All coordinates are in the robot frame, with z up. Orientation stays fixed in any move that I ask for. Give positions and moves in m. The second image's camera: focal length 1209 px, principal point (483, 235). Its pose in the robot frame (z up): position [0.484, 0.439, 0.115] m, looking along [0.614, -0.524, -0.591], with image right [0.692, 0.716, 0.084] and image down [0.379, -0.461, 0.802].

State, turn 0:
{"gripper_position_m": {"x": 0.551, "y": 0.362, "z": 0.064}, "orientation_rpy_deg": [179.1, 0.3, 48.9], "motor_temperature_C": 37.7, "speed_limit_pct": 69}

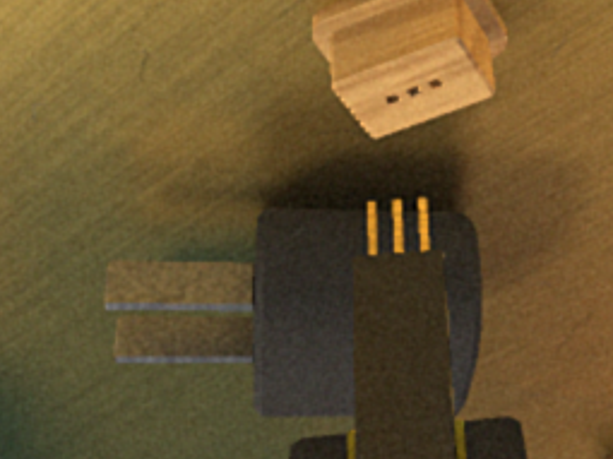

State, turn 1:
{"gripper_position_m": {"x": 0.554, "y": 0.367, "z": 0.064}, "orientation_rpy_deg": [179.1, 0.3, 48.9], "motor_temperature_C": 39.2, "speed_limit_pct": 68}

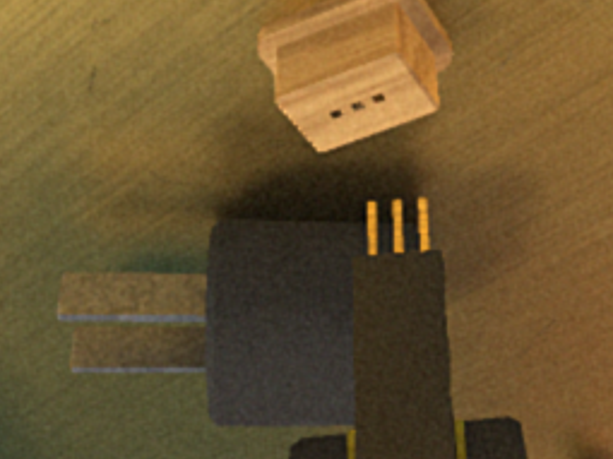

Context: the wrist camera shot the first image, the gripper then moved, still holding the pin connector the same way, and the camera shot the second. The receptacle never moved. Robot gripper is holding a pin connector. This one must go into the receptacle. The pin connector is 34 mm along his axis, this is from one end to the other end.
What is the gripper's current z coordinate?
0.064 m

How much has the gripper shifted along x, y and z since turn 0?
{"x": 0.003, "y": 0.005, "z": 0.000}
